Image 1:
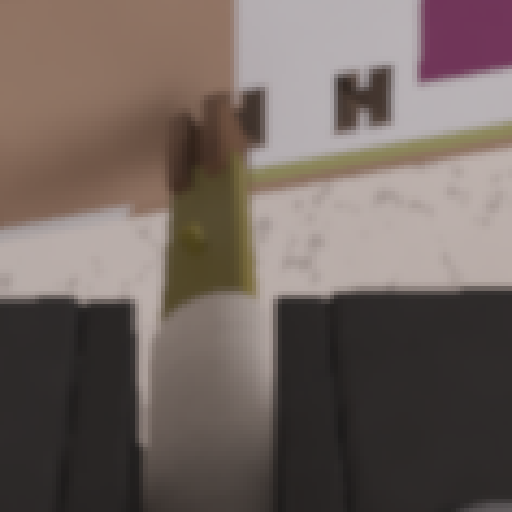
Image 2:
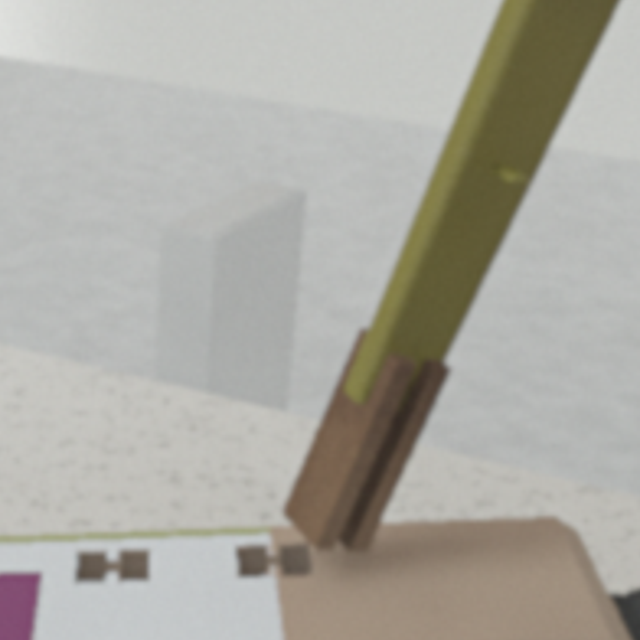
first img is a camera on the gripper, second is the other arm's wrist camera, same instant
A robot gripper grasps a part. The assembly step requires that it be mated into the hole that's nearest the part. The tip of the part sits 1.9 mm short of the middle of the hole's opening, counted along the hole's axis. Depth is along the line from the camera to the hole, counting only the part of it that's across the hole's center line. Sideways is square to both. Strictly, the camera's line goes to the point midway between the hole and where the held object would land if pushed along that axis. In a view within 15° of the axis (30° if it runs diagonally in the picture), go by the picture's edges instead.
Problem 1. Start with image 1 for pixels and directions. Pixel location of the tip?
x=208, y=127
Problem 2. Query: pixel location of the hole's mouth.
x=235, y=122
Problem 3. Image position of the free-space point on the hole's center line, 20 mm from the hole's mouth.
x=366, y=249
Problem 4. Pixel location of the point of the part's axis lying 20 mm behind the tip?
x=208, y=257
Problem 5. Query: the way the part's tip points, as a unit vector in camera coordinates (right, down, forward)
[0.02, -0.49, 0.87]
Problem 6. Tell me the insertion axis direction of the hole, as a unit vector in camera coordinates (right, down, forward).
[-0.35, -0.48, 0.80]
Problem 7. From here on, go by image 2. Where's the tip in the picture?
x=323, y=533
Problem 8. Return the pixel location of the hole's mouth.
x=275, y=559
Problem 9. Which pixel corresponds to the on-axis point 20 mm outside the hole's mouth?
x=272, y=194
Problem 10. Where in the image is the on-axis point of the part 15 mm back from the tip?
x=436, y=279
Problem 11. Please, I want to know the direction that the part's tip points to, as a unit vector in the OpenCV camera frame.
[-0.33, 0.78, 0.53]
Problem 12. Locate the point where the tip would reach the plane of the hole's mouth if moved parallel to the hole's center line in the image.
x=323, y=564
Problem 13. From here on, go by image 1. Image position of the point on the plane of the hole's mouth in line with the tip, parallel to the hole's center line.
x=197, y=116
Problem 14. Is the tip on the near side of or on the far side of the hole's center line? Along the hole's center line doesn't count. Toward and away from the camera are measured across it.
Near side
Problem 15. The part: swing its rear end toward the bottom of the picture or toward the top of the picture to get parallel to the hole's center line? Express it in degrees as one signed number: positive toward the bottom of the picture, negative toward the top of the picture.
-15
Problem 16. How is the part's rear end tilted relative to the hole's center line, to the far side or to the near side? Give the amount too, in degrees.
16° to the near side
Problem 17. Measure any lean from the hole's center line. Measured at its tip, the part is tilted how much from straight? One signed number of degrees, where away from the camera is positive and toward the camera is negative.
+16°
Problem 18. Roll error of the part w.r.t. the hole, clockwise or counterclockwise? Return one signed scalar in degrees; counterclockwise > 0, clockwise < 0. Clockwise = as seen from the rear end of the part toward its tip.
+29
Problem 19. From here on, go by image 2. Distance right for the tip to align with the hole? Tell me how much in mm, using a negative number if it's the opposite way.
-2.7
